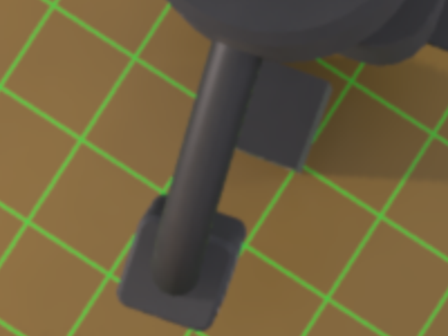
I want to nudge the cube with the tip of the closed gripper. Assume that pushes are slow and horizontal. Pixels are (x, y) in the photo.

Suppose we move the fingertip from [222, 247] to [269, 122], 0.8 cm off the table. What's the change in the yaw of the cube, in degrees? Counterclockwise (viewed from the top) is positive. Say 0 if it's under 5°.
0
